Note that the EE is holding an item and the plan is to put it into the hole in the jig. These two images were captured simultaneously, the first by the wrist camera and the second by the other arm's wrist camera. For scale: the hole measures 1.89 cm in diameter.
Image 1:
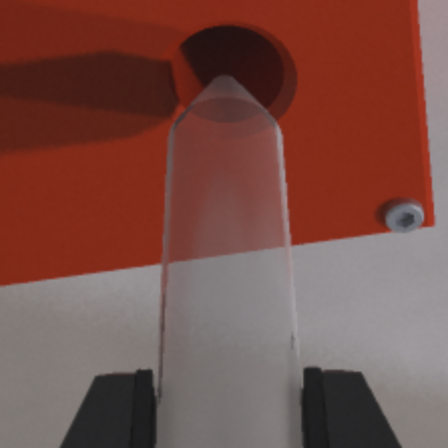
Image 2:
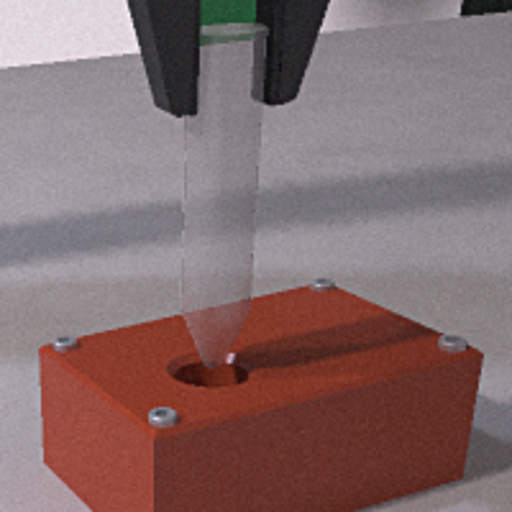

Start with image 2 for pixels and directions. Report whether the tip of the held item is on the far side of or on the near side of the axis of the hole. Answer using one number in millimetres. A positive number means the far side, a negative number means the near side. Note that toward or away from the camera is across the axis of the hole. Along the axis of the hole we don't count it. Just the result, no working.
0
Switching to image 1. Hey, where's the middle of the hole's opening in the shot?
(226, 82)
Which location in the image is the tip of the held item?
(224, 86)
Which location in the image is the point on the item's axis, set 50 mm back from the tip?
(227, 308)
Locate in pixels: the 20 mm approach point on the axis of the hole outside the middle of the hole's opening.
(227, 158)
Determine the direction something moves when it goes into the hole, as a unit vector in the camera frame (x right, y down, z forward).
[0.00, -0.65, 0.76]
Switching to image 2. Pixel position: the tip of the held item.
(212, 364)
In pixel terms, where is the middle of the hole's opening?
(211, 368)
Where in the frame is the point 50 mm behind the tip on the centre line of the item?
(221, 171)
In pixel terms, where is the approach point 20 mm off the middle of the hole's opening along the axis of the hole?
(214, 295)
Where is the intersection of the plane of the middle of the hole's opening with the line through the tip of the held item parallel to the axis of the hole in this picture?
(212, 368)
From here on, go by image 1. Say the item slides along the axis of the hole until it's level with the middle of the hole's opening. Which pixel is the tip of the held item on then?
(224, 82)
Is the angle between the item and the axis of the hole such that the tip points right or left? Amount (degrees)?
0°
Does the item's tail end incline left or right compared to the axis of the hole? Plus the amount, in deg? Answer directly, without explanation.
0°
